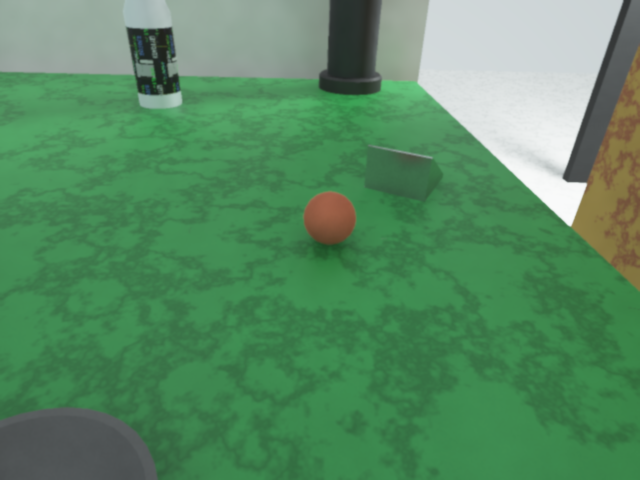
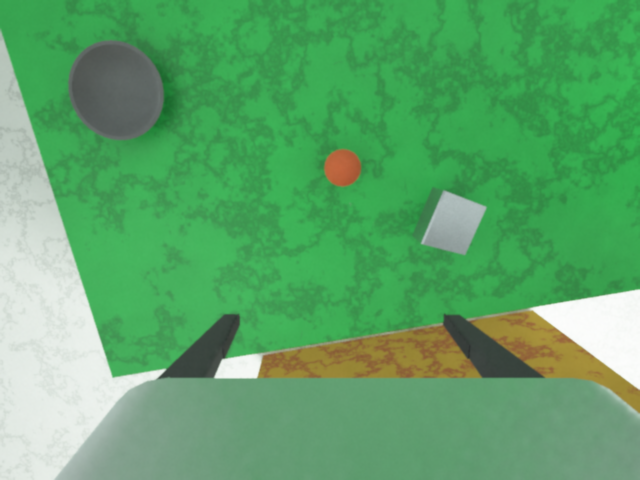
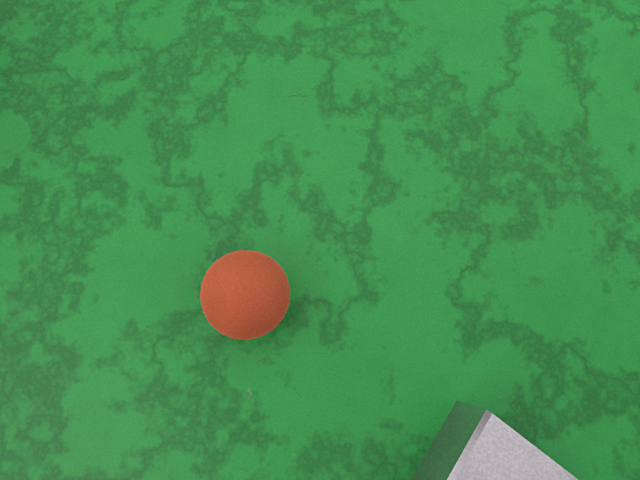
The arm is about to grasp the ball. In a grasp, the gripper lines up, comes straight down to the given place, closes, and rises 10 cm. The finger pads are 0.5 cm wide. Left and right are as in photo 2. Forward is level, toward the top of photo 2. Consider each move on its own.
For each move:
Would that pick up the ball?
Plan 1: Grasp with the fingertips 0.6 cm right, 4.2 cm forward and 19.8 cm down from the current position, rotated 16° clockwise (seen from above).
No
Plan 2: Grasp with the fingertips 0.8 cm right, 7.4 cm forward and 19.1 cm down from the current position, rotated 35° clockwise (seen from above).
No
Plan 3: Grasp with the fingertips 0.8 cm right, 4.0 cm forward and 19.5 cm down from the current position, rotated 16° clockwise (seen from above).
No
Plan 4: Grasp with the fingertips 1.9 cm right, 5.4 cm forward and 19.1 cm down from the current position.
Yes
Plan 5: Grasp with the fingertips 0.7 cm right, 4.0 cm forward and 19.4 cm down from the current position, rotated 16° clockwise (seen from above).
No
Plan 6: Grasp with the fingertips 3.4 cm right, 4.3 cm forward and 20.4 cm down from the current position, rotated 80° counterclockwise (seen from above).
No
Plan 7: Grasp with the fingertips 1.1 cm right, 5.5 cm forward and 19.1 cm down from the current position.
Yes
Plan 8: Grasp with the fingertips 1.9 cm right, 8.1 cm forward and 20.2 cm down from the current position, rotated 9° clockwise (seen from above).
No
